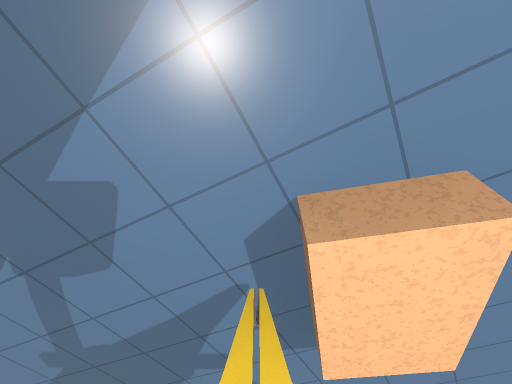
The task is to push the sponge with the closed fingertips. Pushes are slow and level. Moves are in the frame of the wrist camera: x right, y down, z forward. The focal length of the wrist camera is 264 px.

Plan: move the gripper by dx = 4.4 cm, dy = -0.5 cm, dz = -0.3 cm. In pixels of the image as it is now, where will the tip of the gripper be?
[345, 283]

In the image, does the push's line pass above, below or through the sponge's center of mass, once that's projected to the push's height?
Through it

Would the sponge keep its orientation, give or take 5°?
Yes.
